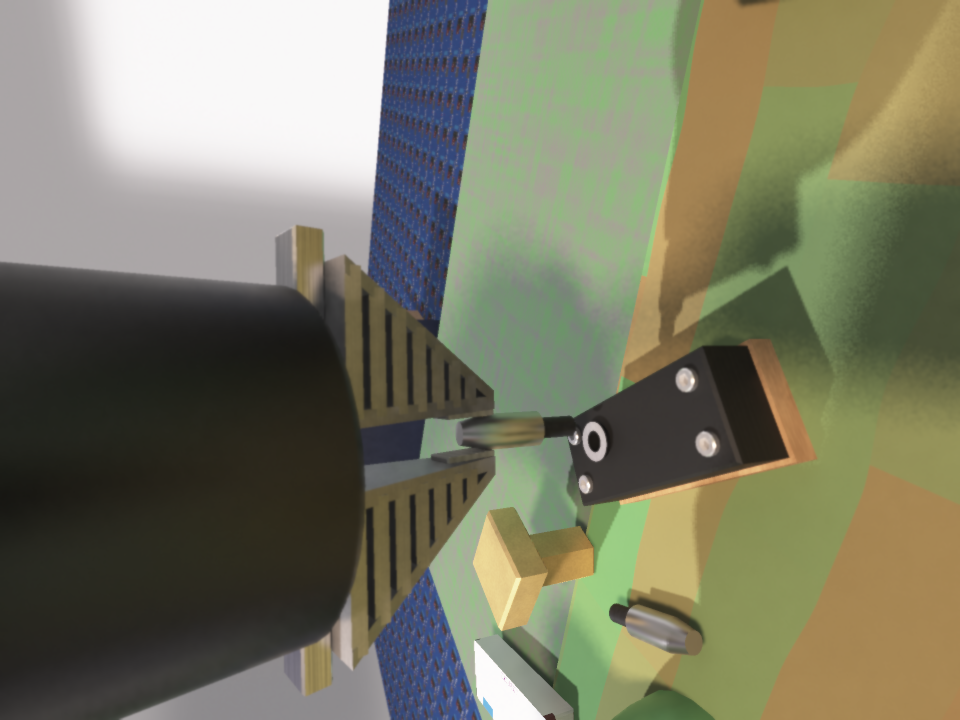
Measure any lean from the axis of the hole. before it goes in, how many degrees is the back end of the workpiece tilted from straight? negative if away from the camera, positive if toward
-2°
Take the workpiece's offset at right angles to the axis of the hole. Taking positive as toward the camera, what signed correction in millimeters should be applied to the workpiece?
+2.1 mm
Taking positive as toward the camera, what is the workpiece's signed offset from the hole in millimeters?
-2.1 mm
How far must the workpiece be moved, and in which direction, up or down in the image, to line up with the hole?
4.7 mm down
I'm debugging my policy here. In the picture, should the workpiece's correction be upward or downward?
Downward
